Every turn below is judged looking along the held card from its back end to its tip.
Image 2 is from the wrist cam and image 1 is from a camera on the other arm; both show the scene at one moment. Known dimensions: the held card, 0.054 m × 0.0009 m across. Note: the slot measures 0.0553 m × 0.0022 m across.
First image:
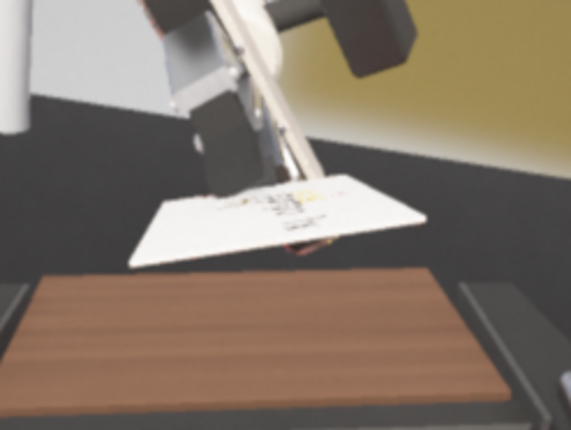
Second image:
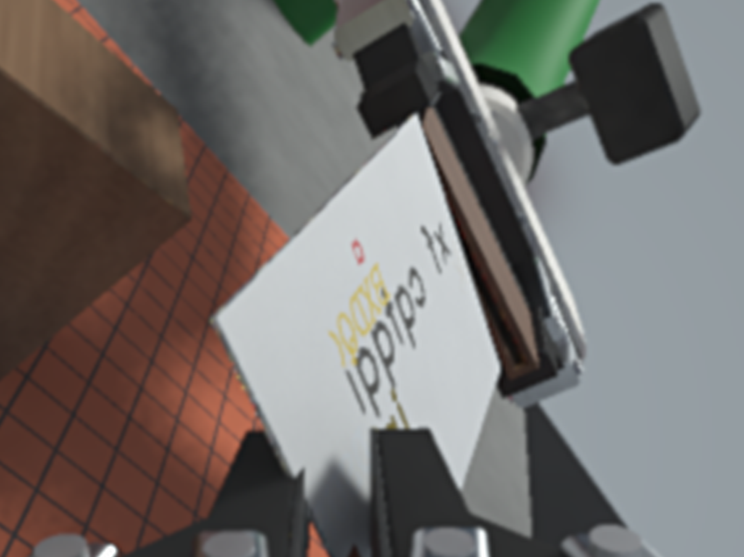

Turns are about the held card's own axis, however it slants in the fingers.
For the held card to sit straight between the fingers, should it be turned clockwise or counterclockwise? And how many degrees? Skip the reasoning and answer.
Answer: 22° clockwise
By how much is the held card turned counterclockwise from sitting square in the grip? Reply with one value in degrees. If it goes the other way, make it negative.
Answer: 22
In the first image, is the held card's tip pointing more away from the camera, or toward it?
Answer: Toward
